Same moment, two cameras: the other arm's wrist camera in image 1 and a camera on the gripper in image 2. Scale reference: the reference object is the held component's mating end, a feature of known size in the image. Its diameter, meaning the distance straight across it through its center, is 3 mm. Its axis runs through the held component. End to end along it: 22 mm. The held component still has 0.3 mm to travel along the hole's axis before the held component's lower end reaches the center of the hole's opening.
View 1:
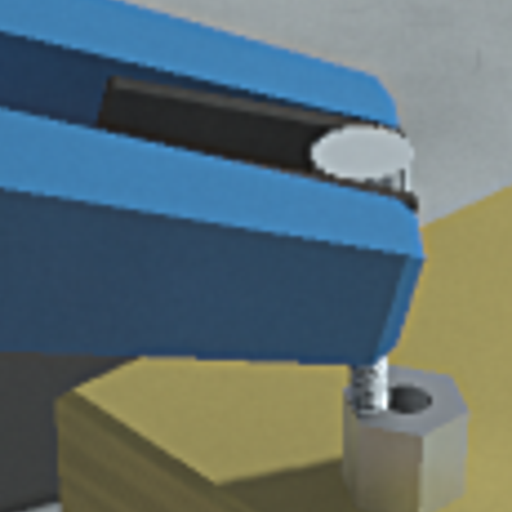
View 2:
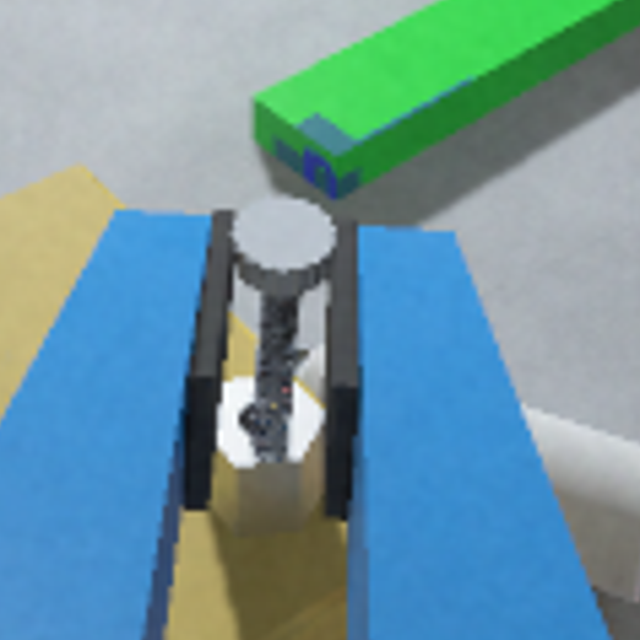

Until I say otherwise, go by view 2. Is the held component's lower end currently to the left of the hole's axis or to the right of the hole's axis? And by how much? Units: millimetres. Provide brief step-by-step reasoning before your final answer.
Tip at [269, 446], hole at [262, 419]
Gap along the axis ≈ 0.3 mm
Pushed straight in, it lands at [269, 449]
Its miss has a component of 6.4 px to the right
Scale that way ≈ 13.19 px/mm
Offset = 6.4 / 13.19 = 0.5 mm
So: Right, 0.5 mm

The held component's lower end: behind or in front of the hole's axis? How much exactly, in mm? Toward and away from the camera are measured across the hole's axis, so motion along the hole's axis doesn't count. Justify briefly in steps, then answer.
View 2: tip at [269, 446], hole at [262, 419]
View 1: tip at [368, 403], hole at [406, 399]
Let g be the gap along the axis, d the offset away from view 2's camera, and s the offset to the right in view 2
s ≈ 0.5 mm
In view 2 it looks -2.0 mm out along the axis: 0.68 g + 0.73 d = -2.0
In view 1 it looks -2.8 mm across the axis (right is positive): 0.98 d + 0.2 s = -2.8
Solving: g = 0.2 mm, d = -3.0 mm
So: In front, 3.0 mm

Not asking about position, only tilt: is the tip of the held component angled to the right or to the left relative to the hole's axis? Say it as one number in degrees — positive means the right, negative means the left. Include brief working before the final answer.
Tip at [269, 446]
20 mm back along its center line: [282, 254]
If it were straight, that would be at [266, 243]
The difference has a component of 16.4 px to the right
At about 14.43 px/mm, that's 16.4 / 14.43 = 1.1 mm
Its back end leans asin(1.1 / 20) = 3° that way, so its tip points to the left
So: -3

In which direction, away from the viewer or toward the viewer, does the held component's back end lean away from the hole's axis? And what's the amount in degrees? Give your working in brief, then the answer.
If it were straight, the held component would be seen about 42° from end-on
It's seen about 39° from end-on
Its back end leans 42 - 39 = 3° toward the viewer, so its tip points away from the viewer
So: Toward, 3°
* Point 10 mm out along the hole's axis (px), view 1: [411, 286]
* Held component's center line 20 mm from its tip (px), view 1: [363, 178]
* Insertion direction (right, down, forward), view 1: [-0.06, 0.85, 0.52]
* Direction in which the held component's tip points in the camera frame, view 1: [-0.01, 0.82, 0.57]
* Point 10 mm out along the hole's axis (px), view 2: [260, 322]
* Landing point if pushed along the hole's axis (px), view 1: [368, 405]

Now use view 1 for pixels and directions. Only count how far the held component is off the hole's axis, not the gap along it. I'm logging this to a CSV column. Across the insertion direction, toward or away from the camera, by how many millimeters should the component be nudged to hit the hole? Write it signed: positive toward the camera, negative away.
-1.0
